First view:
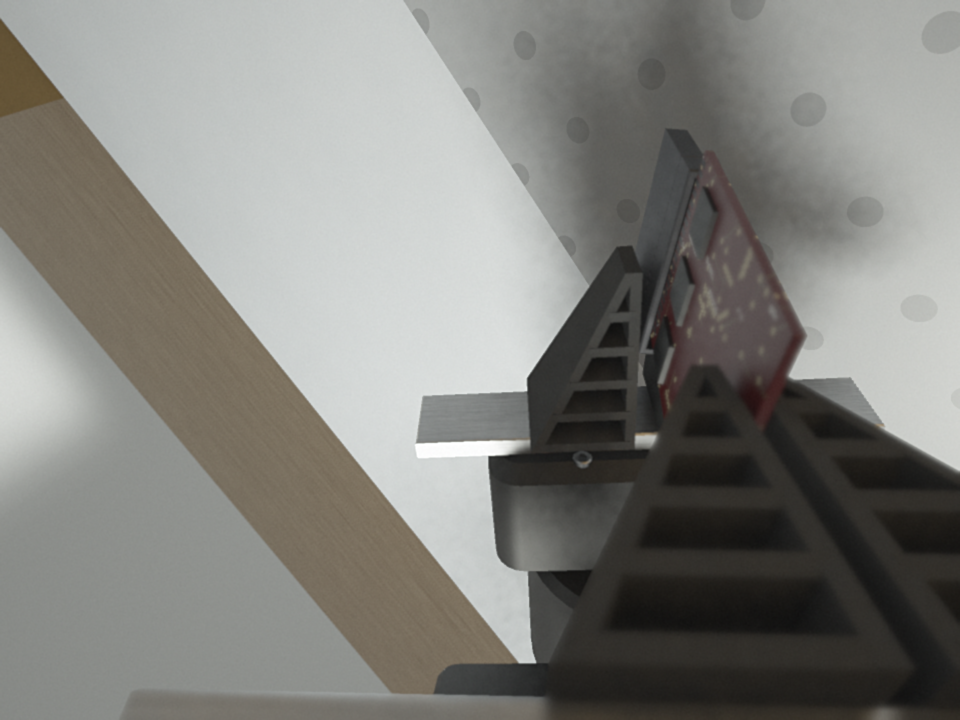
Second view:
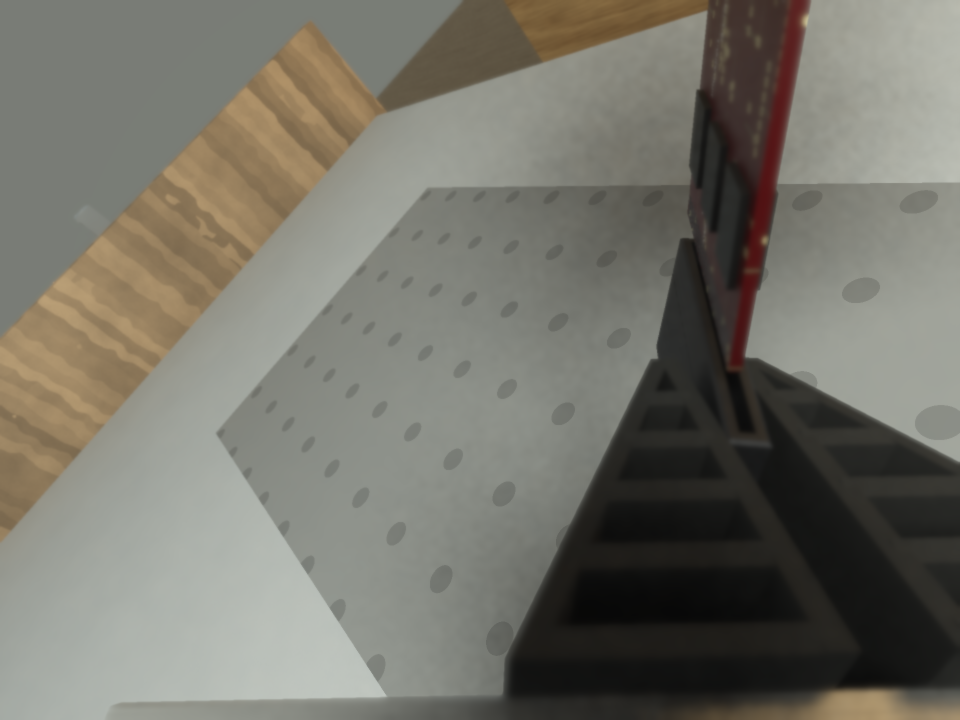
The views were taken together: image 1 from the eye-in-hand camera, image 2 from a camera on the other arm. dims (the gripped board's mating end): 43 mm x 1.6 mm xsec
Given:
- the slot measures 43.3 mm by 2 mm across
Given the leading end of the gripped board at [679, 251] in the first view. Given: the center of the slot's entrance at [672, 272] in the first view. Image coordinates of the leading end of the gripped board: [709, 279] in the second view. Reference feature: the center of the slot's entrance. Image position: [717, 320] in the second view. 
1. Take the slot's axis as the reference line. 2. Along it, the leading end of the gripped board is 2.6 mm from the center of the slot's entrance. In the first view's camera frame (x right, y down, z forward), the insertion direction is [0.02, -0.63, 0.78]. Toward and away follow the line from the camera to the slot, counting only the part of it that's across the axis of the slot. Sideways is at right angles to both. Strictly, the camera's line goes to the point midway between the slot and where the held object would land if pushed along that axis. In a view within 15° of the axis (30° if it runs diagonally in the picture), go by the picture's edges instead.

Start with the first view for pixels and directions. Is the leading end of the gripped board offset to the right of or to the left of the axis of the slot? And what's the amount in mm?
Right, 2.9 mm
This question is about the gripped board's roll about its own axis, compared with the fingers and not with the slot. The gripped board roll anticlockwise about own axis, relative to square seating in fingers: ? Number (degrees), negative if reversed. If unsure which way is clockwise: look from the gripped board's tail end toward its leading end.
-5
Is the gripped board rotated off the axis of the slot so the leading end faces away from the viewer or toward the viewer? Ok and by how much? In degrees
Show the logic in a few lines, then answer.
If it were straight, the gripped board would be seen about 33° from end-on
It's seen about 28° from end-on
Its tail end leans 33 - 28 = 5° toward the viewer, so its leading end points away from the viewer
Answer: Away, 5 degrees
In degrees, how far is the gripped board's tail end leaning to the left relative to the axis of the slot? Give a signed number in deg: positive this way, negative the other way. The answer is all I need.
4
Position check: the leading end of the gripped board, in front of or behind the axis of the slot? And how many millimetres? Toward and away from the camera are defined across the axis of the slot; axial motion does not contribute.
In front, 5.9 mm
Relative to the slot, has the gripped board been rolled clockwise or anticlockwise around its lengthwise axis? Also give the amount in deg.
Clockwise, 1 degree
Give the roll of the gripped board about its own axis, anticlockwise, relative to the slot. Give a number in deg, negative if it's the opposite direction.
-1
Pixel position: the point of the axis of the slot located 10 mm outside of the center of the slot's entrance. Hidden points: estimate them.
[682, 297]
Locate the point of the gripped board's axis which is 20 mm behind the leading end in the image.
[692, 300]
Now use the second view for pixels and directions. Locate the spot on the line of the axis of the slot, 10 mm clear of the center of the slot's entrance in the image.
[735, 259]
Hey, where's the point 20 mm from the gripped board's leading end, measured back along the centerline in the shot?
[727, 142]
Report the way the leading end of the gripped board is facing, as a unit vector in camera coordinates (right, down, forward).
[0.10, 0.79, 0.61]
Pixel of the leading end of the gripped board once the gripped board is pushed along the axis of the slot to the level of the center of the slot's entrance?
[705, 293]
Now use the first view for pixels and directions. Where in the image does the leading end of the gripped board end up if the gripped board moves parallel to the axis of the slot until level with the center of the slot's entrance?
[676, 245]
